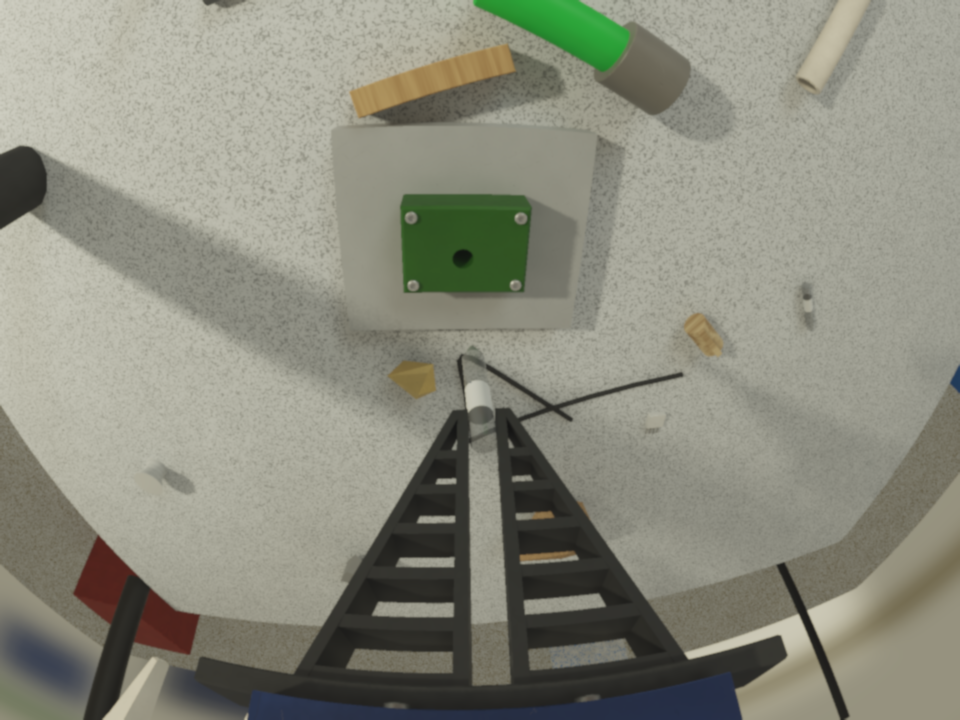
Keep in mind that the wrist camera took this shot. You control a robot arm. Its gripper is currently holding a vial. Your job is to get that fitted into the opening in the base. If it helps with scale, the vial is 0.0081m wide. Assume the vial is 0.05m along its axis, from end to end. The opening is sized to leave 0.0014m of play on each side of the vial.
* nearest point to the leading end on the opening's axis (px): [472, 340]
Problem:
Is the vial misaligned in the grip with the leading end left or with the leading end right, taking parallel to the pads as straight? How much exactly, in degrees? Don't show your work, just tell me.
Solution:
left, 4°
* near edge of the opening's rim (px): [461, 249]
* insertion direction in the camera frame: [-0.07, -0.58, 0.81]
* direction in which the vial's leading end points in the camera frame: [-0.08, -0.58, 0.81]
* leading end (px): [471, 347]
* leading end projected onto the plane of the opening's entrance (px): [462, 264]
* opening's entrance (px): [463, 259]
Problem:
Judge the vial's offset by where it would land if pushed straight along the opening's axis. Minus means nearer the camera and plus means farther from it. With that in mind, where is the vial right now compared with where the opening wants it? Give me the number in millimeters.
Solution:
+3.3 mm
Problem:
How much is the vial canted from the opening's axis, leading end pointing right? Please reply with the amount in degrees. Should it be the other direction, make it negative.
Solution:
-1
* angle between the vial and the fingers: 4°
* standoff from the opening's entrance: 75.6 mm
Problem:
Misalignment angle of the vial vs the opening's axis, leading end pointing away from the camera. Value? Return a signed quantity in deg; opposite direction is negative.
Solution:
0
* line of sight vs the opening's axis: 23°
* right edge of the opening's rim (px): [473, 257]
